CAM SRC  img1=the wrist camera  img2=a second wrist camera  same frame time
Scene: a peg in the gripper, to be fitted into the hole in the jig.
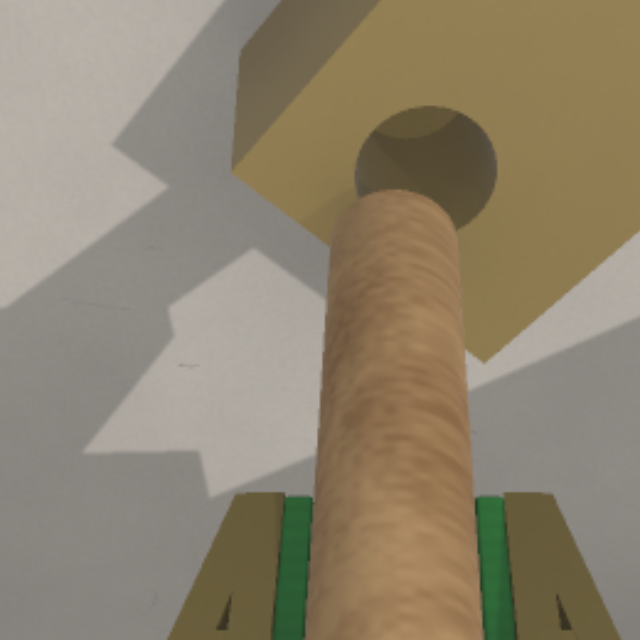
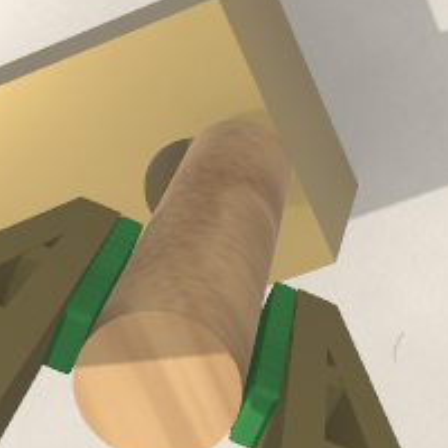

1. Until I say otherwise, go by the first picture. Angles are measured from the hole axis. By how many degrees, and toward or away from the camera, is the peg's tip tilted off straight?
3 degrees, toward the camera.

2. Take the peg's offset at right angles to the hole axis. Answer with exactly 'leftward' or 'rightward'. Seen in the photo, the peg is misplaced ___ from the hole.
leftward

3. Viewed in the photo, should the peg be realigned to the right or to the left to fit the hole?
Right

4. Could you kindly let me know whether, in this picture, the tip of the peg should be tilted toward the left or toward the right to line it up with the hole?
The tip should be tilted toward the left.

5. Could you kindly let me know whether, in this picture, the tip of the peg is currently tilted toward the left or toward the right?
The tip is tilted toward the right.

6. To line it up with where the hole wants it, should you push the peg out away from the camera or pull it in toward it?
Pull in
